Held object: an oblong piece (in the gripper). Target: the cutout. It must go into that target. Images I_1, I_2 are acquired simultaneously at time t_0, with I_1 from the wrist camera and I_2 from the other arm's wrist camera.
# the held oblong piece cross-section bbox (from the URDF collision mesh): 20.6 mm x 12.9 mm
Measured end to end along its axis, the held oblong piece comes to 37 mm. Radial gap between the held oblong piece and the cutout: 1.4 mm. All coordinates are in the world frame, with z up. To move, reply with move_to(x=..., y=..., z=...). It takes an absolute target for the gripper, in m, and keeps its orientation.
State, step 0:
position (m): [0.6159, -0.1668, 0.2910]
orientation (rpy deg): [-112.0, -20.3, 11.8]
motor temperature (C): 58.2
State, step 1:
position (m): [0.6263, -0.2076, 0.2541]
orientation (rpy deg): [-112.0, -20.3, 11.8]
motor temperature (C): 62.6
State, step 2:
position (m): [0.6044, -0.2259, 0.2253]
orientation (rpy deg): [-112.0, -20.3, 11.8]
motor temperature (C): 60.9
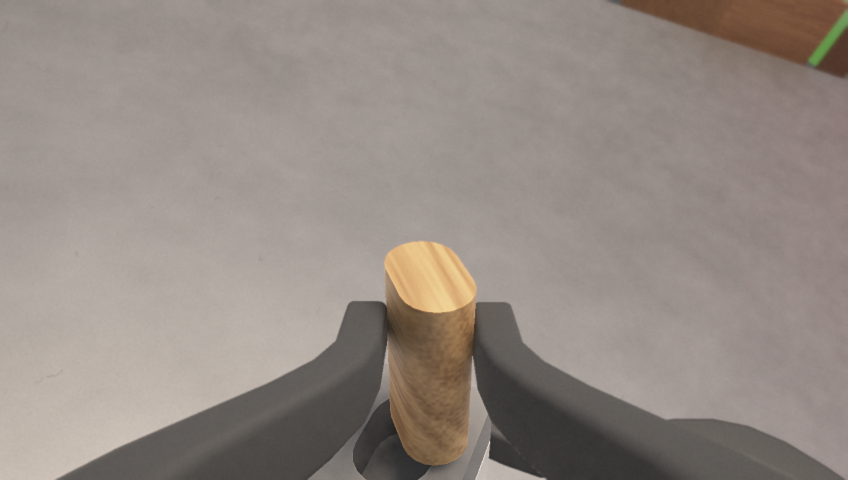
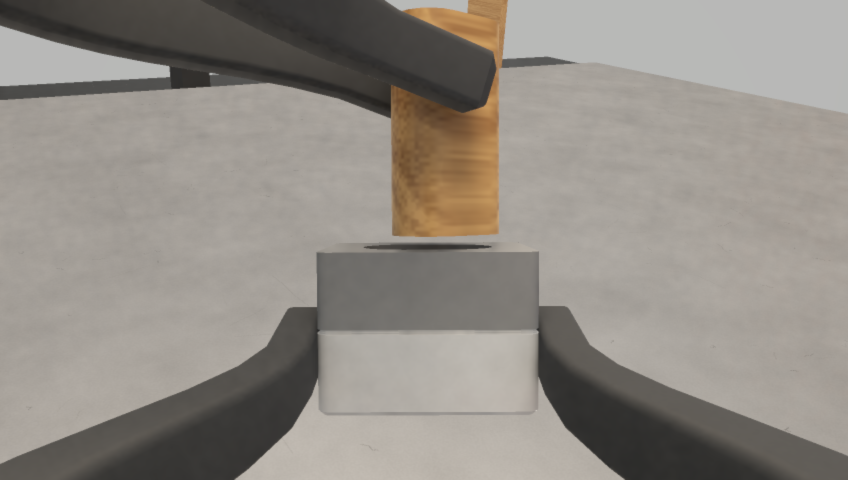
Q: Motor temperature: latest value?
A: 60.9 C
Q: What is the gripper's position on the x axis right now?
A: 0.6044
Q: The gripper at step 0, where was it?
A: [0.6159, -0.1668, 0.2910]
